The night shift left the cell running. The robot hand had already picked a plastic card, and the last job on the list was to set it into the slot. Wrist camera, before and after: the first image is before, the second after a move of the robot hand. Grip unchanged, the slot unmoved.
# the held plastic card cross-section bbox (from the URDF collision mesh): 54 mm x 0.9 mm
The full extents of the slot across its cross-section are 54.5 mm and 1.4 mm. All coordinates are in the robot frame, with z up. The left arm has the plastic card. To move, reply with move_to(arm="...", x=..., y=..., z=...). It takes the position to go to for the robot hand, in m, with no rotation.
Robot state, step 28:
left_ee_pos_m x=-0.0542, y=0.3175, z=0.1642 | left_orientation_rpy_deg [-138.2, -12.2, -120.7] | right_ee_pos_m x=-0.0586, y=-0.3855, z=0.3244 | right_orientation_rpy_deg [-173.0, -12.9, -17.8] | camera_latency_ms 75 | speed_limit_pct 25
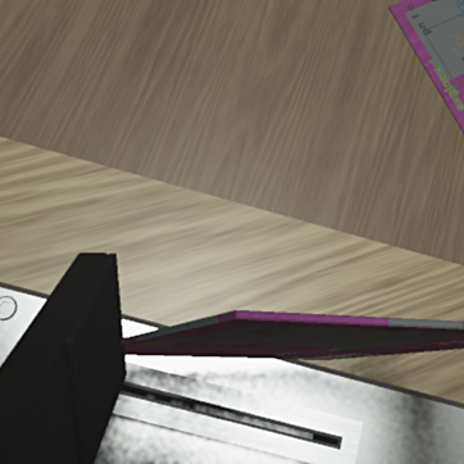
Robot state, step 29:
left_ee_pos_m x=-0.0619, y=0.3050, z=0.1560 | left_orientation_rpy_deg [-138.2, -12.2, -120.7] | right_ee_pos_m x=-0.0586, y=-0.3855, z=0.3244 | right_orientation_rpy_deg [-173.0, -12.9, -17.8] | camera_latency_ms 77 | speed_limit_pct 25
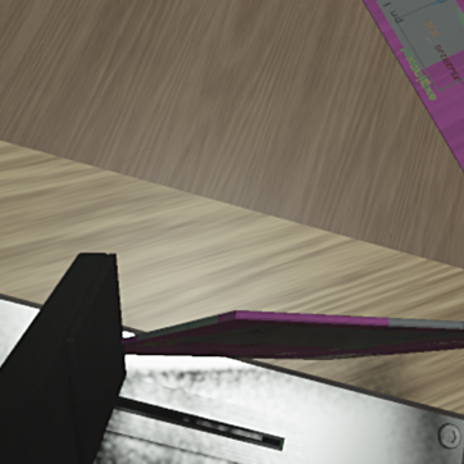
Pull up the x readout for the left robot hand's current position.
-0.0619
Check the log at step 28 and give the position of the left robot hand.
x=-0.0542, y=0.3175, z=0.1642
